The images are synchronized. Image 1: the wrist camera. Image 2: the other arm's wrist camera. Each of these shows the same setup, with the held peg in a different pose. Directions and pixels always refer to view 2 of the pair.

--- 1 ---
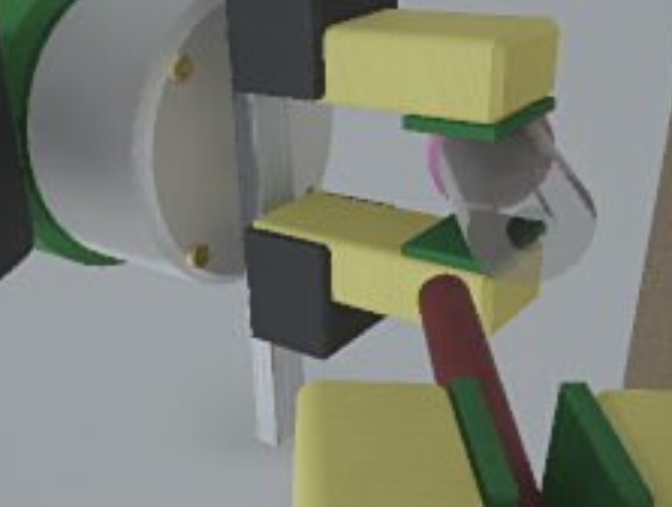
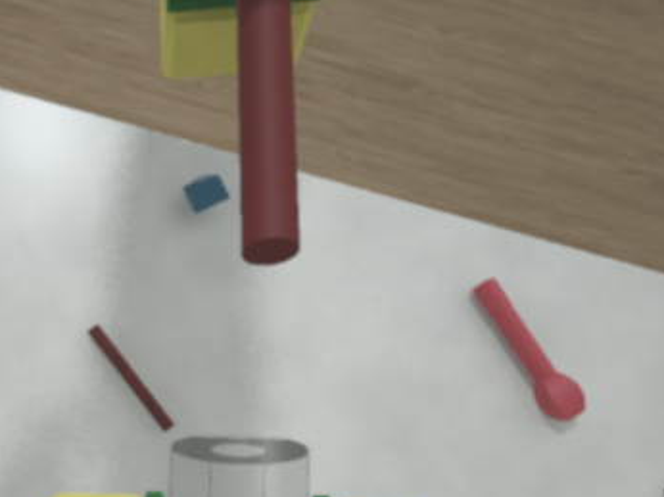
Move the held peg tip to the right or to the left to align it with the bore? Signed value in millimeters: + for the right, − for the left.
-3.1
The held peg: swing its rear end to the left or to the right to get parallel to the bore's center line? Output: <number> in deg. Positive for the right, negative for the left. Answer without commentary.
3
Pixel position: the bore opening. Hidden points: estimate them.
(238, 450)
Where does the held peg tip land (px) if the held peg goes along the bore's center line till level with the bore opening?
(265, 419)
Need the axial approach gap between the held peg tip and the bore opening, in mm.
20.4 mm

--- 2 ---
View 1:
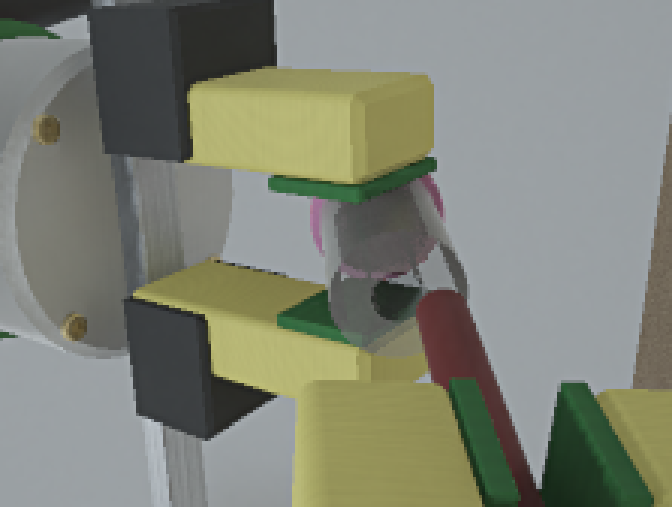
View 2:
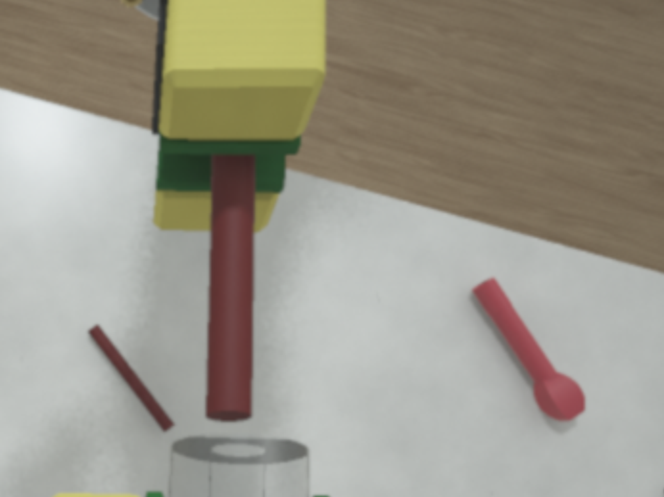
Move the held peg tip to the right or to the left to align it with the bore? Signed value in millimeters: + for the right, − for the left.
1.5
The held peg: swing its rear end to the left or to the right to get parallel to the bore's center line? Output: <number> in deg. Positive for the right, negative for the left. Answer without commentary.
1
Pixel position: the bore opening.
(238, 450)
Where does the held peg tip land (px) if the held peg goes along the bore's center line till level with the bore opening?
(226, 457)
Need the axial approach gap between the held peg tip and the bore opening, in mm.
6.1 mm
